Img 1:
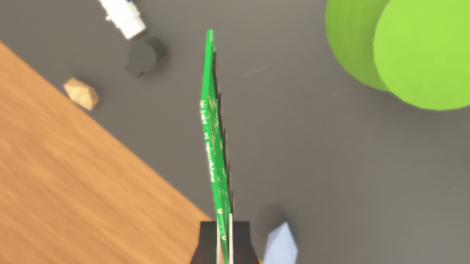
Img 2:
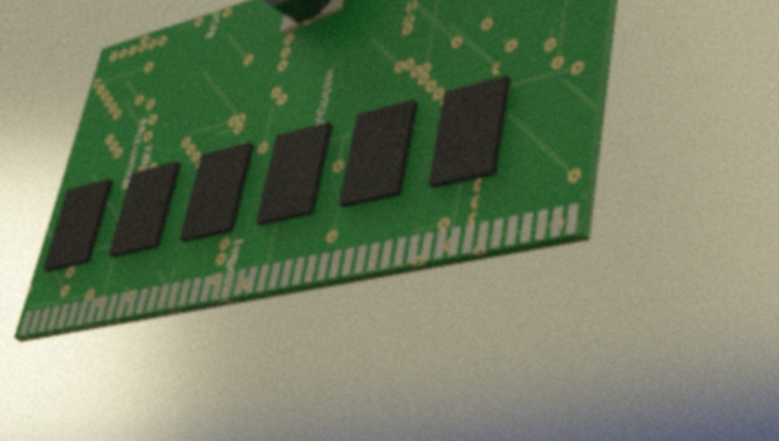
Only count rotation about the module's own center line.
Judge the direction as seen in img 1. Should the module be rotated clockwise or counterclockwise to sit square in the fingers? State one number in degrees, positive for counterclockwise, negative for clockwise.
-6
